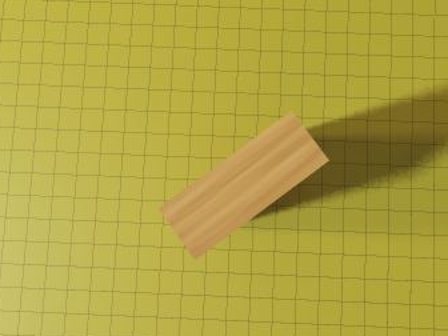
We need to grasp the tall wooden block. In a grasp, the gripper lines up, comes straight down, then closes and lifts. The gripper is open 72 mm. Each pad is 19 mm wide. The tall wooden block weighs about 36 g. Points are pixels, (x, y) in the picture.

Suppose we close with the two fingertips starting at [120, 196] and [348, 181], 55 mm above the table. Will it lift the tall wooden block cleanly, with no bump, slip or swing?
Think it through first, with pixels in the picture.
Way in: clear.
The fingers overlap it by 35 mm from their tips.
Width at the pads: 43 mm
Once gripped, the pads press on it head-on.
Weight: about 36 g
Center of mass: [247, 182], 2 mm horizontally from the middle of where it's gripped
The pads can hold that.
Answer: Yes
